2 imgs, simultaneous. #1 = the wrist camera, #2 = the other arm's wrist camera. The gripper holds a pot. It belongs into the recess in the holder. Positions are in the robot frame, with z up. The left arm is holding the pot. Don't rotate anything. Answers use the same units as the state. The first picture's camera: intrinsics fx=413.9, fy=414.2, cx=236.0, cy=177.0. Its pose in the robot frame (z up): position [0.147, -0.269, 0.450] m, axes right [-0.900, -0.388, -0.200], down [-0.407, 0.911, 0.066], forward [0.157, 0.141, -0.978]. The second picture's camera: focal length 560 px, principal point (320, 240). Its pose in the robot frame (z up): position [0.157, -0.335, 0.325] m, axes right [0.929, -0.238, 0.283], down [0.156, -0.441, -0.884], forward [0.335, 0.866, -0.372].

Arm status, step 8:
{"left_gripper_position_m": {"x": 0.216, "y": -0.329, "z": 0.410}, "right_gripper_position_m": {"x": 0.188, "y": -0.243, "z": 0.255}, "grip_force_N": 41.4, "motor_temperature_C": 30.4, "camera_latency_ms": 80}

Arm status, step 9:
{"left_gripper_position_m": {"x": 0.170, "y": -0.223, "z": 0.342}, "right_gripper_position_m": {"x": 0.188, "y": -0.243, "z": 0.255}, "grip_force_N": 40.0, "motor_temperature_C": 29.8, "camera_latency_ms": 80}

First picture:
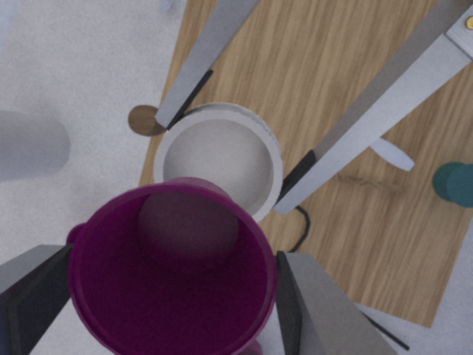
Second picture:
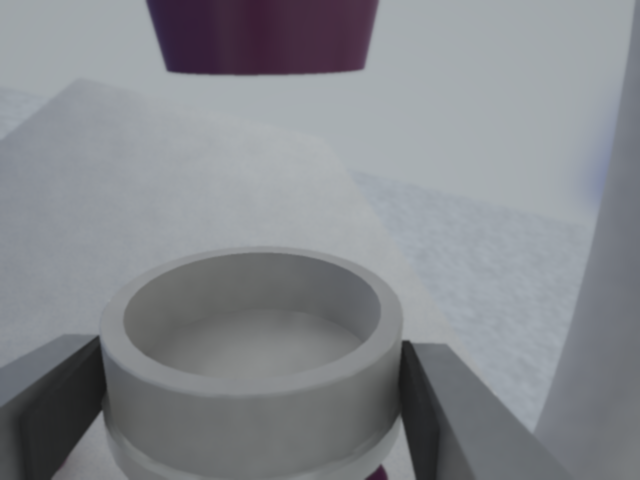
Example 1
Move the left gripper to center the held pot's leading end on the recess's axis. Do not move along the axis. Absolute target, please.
{"x": 0.165, "y": -0.235, "z": 0.342}
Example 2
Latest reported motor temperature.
29.8 C
